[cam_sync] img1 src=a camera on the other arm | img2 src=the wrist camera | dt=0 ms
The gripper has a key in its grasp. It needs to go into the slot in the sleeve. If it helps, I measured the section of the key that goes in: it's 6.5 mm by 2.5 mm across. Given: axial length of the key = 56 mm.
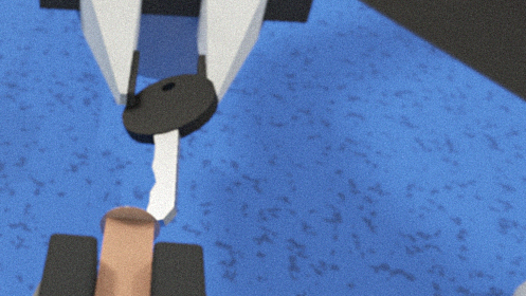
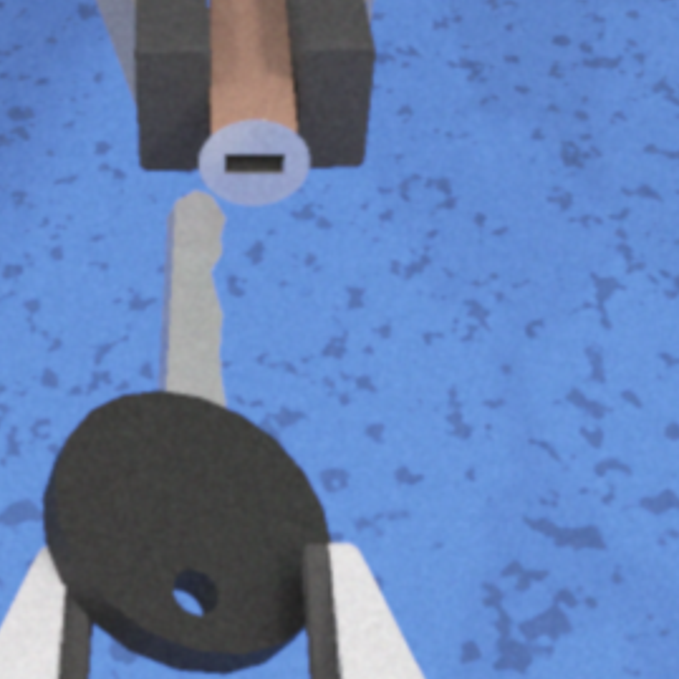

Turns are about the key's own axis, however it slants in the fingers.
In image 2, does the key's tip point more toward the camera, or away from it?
Away

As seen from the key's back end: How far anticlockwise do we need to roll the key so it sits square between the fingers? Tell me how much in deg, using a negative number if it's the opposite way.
22.9
